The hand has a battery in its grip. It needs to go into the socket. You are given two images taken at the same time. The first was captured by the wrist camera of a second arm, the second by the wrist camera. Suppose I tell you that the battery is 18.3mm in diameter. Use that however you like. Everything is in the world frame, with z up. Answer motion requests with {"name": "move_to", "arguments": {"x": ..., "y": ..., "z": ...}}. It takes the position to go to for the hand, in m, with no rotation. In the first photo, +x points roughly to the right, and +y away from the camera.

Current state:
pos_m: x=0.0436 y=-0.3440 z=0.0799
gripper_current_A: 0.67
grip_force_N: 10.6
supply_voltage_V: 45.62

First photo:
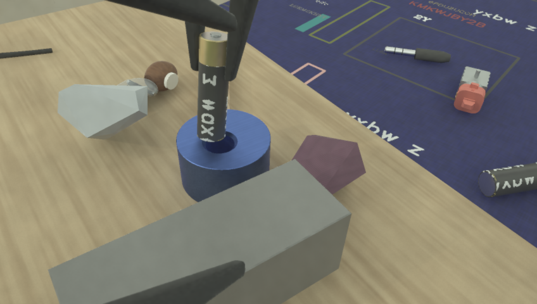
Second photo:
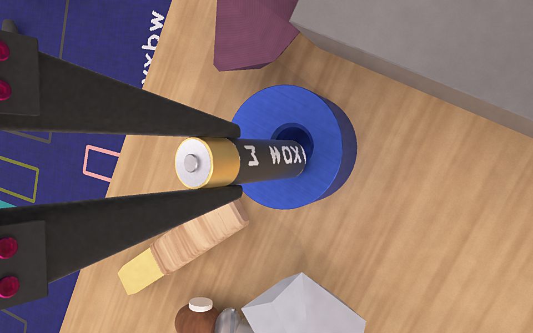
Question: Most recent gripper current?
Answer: 0.67 A
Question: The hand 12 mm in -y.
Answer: {"name": "move_to", "arguments": {"x": 0.0436, "y": -0.3560, "z": 0.0799}}
